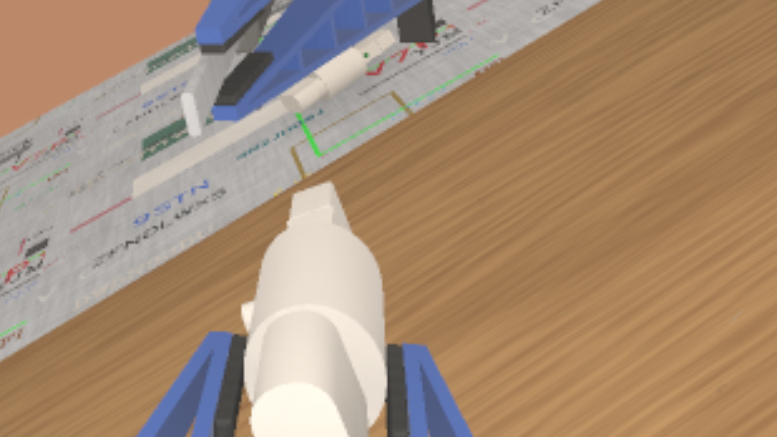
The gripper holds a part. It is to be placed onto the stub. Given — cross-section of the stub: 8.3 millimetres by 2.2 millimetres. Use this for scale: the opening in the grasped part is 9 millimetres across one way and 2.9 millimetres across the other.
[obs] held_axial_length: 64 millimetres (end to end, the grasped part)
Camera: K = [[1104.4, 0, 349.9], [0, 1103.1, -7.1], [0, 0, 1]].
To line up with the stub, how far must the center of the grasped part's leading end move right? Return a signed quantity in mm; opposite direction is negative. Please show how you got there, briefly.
Leading end at [325, 221], stub at [191, 114]
Gap along the axis ≈ 5.4 mm
Pushed straight on, it lands at [328, 203]
Its miss has a component of 158.2 px right
Scale that way ≈ 5.83 px/mm
Offset = 158.2 / 5.83 = 27.1 mm
Answer: -27.1
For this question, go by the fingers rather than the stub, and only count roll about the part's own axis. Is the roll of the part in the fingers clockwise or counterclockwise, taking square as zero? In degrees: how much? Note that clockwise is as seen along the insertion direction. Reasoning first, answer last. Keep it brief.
Across its leading end, its midline runs from [305, 227] to [345, 214]
Square in the fingers, that would run from [304, 219] to [346, 222]
So it's rolled about 24° counterclockwise
Answer: Counterclockwise, 24°
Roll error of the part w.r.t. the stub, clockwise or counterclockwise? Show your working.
Across its leading end, its midline runs from [305, 227] to [345, 214]
Matched to the stub, that would run from [304, 223] to [346, 218]
So it's rolled about 12° counterclockwise
Answer: Counterclockwise
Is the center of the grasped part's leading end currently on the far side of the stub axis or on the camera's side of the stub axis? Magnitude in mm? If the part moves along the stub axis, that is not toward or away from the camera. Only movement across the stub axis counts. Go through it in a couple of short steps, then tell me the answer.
Leading end at [325, 221], stub at [191, 114]
Gap along the axis ≈ 5.4 mm
Pushed straight on, it lands at [328, 203]
Its miss has a component of 44.6 px away from the camera
Scale that way ≈ 5.03 px/mm
Offset = 44.6 / 5.03 = 8.9 mm
Answer: Far side, 8.9 mm
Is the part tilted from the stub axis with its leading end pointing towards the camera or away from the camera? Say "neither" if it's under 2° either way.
Away
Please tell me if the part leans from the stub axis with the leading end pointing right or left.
Left
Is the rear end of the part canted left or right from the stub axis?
Right
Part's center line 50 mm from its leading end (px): [314, 387]
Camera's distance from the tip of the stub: 19.0 cm
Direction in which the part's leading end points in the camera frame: [0.01, -0.22, 0.98]
